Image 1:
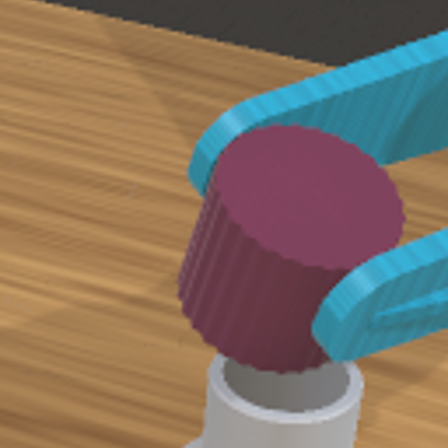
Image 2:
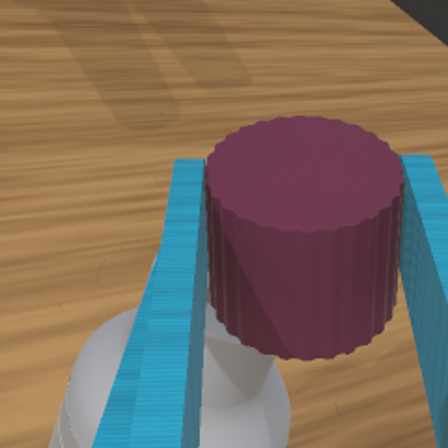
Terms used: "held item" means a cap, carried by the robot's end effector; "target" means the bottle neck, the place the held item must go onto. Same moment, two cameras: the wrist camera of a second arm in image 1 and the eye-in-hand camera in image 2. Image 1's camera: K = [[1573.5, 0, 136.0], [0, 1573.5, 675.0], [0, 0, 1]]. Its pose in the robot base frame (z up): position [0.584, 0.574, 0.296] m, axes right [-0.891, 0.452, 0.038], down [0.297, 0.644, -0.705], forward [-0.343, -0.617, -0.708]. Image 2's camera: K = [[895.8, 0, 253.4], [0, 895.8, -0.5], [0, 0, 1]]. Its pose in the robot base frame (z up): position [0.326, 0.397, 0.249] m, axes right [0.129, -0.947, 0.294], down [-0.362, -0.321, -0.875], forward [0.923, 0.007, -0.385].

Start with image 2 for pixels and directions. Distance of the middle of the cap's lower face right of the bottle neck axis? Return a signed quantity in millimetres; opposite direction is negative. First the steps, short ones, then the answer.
Leading end at (302, 289), bottle neck at (224, 282)
Gap along the axis ≈ 6.4 mm
Pushed straight on, it lands at (291, 316)
Its miss has a component of 74.1 px right
Scale that way ≈ 5.74 px/mm
Offset = 74.1 / 5.74 = 12.9 mm
=> 12.9
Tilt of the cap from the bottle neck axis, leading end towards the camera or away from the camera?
away
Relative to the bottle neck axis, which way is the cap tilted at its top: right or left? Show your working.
Leading end at (302, 289)
20 mm back along its center line: (303, 193)
If it were straight, that would be at (341, 196)
The difference has a component of 36.7 px left
At about 6.21 px/mm, that's 36.7 / 6.21 = 5.9 mm
Its top leans asin(5.9 / 20) = 17° that way, so its leading end points right
=> left
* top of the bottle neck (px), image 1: (286, 374)
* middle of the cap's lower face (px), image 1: (266, 302)
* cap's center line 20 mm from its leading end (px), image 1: (301, 217)
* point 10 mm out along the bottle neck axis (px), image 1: (292, 324)
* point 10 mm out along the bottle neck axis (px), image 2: (241, 239)
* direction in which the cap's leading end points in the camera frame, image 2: [0.02, 0.91, 0.41]
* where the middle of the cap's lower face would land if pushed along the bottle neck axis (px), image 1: (262, 333)
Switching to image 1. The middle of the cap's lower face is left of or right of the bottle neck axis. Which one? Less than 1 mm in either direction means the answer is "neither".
left
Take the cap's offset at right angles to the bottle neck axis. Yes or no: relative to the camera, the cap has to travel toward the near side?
Yes
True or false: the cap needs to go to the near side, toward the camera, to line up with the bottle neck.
True
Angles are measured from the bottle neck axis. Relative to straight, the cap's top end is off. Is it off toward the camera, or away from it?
toward
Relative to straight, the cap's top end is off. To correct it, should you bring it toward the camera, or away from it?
away
